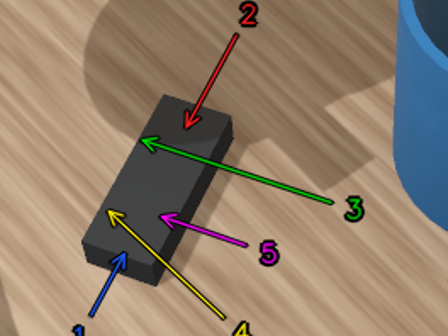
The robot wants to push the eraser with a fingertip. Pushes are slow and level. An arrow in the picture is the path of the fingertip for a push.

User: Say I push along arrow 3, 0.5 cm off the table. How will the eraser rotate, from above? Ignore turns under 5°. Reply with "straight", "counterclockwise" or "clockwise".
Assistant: counterclockwise
